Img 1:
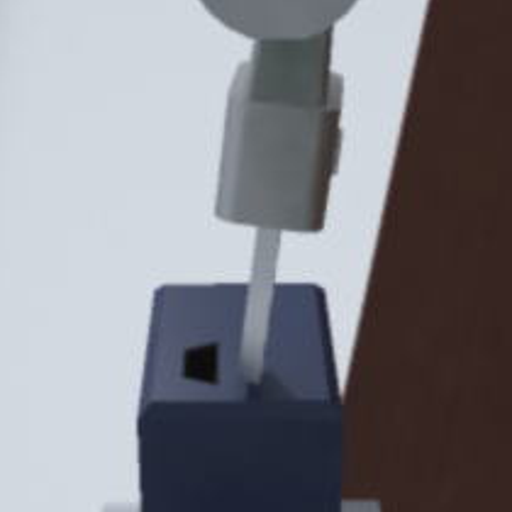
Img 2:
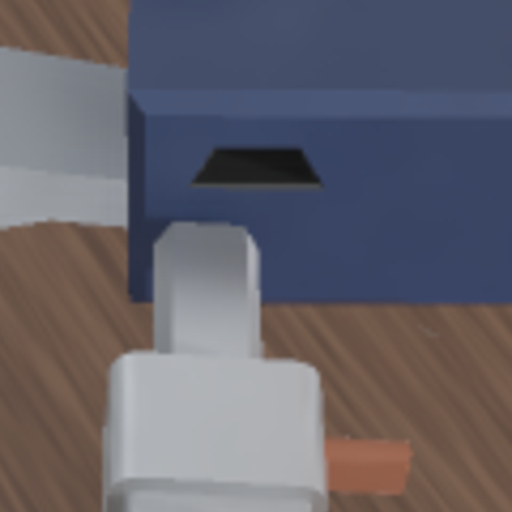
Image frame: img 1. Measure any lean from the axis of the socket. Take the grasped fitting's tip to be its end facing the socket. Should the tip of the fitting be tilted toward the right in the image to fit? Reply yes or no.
yes

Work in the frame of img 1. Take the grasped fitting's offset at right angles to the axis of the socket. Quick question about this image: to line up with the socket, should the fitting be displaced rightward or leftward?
It should be displaced leftward.

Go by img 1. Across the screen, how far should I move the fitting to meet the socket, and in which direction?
5 mm to the left

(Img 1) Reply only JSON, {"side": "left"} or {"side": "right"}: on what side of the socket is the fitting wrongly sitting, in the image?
{"side": "right"}

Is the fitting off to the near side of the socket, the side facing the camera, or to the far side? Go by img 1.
near

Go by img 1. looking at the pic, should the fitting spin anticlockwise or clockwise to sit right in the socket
anticlockwise

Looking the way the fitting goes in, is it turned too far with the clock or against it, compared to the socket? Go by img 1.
With it

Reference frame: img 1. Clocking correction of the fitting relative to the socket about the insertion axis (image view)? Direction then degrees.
CCW 5 deg
